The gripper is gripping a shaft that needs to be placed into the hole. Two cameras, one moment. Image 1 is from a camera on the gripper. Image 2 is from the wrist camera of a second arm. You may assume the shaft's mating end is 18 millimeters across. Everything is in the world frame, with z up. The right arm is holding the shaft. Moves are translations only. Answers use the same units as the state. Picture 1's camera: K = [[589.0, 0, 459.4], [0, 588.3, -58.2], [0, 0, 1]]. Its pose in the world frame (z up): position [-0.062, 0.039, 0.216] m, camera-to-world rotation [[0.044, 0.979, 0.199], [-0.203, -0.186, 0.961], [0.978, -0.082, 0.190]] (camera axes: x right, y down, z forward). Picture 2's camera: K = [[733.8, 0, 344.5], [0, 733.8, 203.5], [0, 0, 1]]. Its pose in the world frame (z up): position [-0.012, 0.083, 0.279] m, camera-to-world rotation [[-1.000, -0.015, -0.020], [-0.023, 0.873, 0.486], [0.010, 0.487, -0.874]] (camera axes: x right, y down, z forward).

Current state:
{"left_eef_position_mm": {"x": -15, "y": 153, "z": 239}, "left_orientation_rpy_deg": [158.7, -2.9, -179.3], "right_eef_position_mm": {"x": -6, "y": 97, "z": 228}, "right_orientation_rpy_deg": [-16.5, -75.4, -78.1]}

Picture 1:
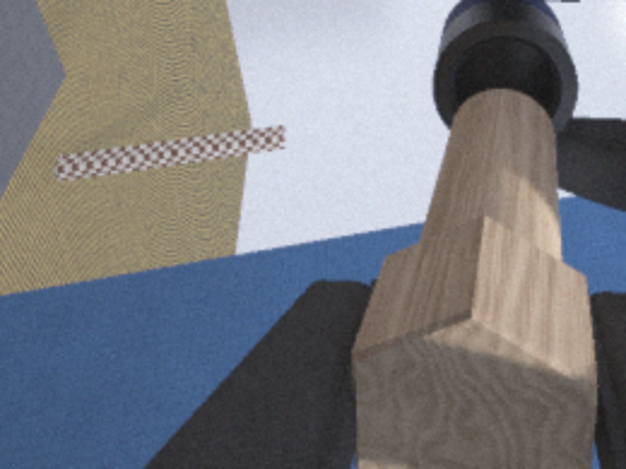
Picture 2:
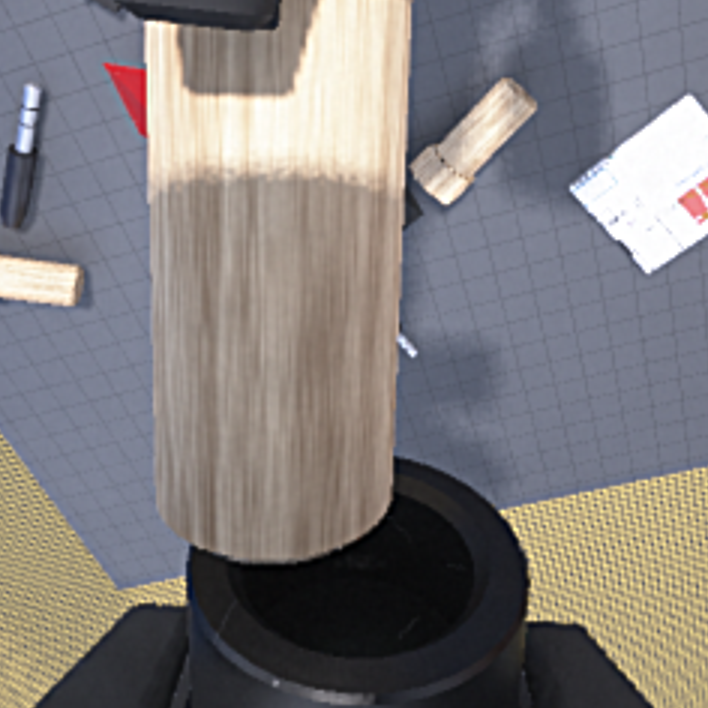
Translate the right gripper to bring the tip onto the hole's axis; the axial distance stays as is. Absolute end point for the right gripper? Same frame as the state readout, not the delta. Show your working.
Now at {"x": -6, "y": 97, "z": 228}
Move by {"x": -6, "y": 0, "z": 1}
x: -6 - 6 = -12
y: 97 + 0 = 97
z: 228 + 1 = 229
Answer: {"x": -12, "y": 97, "z": 229}

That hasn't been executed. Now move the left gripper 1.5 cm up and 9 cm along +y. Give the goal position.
{"x": -15, "y": 243, "z": 254}
